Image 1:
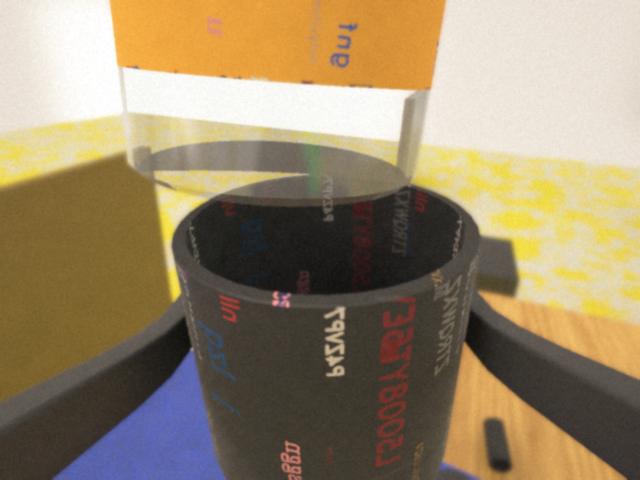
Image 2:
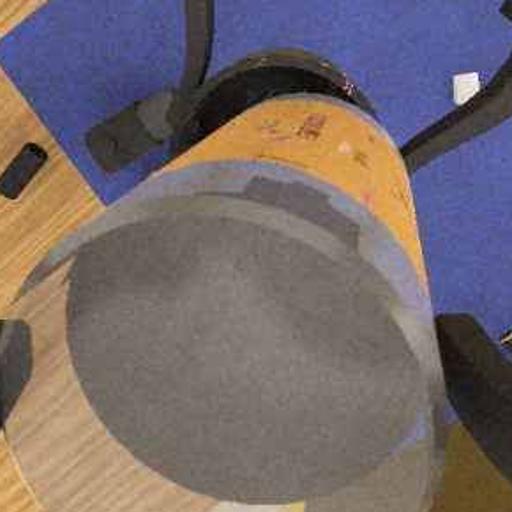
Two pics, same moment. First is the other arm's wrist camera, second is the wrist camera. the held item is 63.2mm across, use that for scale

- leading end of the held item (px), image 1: [278, 164]
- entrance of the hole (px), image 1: [325, 217]
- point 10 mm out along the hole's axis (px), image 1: [324, 178]
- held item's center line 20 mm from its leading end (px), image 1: [281, 71]
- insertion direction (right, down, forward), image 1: [0.02, 0.90, 0.43]
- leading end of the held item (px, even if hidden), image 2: [304, 195]
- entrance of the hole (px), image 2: [276, 168]
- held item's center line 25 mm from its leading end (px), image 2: [295, 217]
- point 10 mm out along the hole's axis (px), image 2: [275, 175]
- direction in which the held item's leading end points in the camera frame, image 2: [0.17, -0.24, 0.95]
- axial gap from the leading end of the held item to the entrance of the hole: 14 mm
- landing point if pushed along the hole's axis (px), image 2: [304, 185]
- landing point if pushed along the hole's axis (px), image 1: [282, 217]
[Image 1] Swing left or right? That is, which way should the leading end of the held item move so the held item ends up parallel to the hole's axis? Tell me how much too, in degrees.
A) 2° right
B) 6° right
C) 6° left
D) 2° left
B
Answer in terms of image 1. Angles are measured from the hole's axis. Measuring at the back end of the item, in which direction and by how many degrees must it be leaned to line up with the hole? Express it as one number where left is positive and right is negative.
+6°
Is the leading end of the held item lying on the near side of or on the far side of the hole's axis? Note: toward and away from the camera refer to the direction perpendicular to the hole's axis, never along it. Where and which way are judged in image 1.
far side
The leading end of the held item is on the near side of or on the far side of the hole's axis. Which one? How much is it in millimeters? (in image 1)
1 mm to the far side
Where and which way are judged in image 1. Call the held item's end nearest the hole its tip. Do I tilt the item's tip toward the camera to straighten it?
No.
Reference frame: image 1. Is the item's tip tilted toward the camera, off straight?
Yes.
